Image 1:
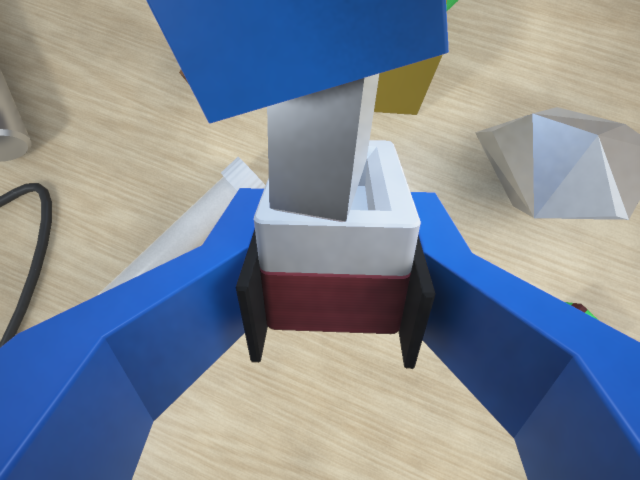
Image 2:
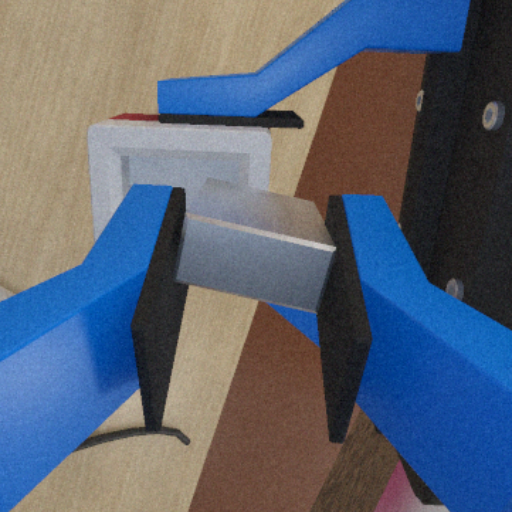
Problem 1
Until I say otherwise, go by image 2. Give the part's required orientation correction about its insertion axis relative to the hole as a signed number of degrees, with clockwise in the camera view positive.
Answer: -10°
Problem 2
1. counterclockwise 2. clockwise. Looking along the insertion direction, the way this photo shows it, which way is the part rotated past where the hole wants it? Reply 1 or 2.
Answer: 2
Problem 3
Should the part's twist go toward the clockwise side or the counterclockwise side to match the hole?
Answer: counterclockwise
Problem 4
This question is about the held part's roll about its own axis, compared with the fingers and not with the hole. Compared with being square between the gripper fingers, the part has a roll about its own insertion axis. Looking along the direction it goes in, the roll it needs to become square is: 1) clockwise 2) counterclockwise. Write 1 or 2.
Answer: 2
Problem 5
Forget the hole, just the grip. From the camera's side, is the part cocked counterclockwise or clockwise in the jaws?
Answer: clockwise
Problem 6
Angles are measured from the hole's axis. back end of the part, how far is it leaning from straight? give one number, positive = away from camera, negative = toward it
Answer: -3°
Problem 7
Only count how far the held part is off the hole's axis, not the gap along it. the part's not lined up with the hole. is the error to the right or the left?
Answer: to the right
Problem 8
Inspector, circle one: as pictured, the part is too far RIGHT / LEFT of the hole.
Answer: Right
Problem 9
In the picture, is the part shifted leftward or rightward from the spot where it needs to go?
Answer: It's shifted rightward.
